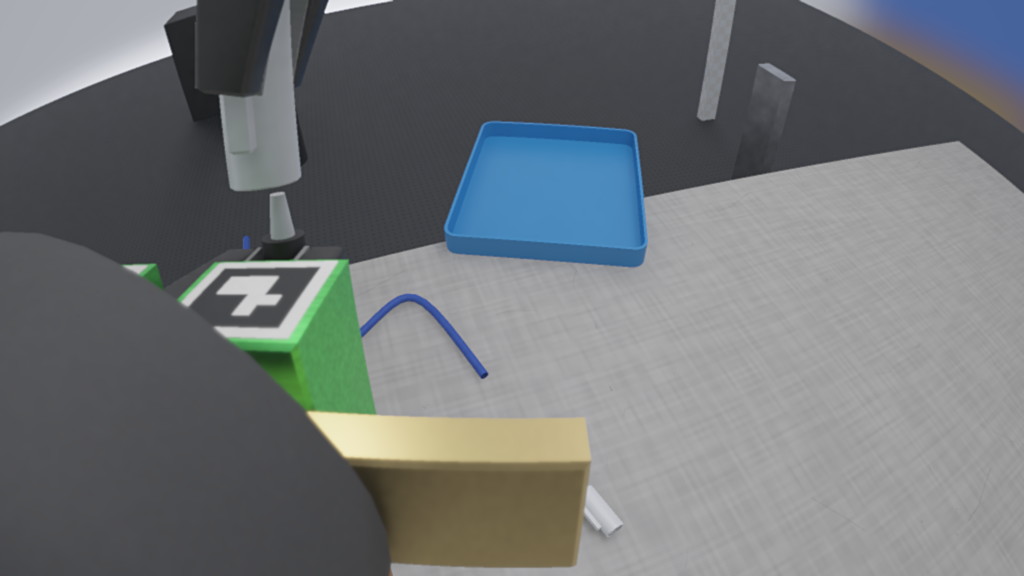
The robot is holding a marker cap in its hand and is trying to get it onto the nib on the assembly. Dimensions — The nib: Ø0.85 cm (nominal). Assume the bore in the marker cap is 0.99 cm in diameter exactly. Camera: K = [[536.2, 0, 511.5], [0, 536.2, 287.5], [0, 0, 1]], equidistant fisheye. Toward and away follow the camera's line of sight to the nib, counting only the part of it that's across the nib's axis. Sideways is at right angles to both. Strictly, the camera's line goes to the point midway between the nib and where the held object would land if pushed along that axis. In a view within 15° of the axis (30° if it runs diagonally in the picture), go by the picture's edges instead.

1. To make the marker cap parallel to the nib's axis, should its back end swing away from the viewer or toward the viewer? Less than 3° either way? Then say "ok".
ok
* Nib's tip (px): x=277, y=194
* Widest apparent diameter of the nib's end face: 15 px
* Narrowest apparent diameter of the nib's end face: 3 px
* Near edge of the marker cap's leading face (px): x=266, y=189
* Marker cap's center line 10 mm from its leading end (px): x=259, y=122
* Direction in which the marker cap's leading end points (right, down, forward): [0.01, 0.92, 0.40]
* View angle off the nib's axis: 78.6°
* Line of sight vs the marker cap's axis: 80.0°
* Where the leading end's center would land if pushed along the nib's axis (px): x=267, y=196
